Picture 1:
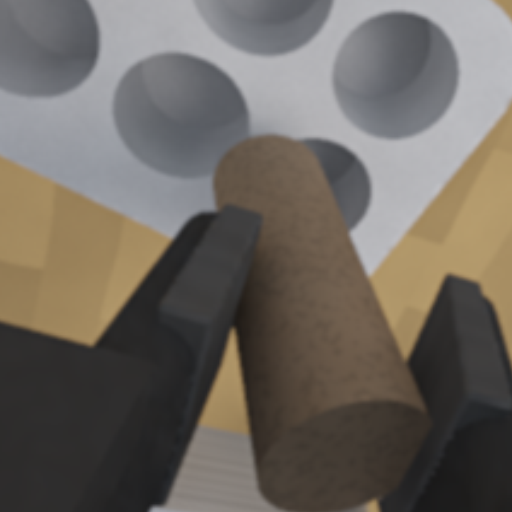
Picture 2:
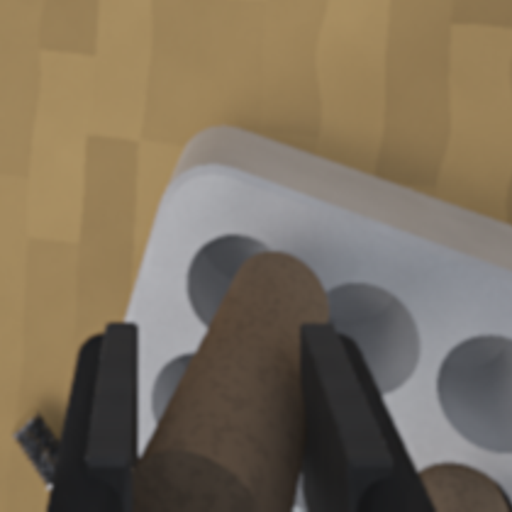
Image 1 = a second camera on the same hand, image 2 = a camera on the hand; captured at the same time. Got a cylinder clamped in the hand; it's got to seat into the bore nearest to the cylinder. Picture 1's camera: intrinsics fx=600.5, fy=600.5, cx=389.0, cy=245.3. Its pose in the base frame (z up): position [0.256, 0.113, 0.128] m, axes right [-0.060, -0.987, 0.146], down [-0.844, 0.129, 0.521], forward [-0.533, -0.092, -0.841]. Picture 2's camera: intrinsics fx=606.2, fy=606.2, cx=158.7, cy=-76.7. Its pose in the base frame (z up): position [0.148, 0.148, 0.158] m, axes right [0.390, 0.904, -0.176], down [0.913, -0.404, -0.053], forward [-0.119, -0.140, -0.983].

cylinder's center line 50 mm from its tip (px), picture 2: [209, 503]
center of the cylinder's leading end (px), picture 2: [279, 301]
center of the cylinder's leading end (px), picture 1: [268, 183]
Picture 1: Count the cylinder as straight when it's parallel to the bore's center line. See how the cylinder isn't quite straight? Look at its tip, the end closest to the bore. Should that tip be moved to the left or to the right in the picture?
Right
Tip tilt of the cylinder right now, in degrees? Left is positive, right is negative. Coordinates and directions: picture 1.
+9°
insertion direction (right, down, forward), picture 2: [0.18, 0.05, 0.98]
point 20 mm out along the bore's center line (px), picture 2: [232, 351]
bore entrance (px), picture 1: [313, 193]
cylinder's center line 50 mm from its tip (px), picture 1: [336, 416]
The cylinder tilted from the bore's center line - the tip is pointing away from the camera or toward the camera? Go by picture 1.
toward
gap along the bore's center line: 2 mm
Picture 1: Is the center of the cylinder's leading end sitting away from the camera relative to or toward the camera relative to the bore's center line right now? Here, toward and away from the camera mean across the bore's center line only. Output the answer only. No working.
toward
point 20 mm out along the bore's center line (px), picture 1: [318, 252]
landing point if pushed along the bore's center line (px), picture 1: [269, 179]
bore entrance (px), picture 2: [238, 288]
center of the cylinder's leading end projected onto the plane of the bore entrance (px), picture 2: [279, 295]
